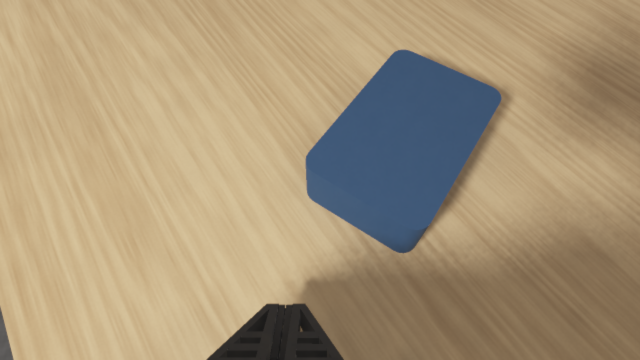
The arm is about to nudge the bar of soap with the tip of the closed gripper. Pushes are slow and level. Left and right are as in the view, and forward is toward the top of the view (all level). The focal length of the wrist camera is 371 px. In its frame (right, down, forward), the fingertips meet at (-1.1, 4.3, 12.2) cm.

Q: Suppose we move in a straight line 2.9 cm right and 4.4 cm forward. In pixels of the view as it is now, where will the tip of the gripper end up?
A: (366, 194)

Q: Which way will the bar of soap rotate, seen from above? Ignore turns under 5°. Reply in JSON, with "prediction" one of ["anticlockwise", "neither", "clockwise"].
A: {"prediction": "neither"}

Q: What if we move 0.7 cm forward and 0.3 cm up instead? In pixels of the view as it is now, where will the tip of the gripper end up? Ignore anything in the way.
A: (286, 286)
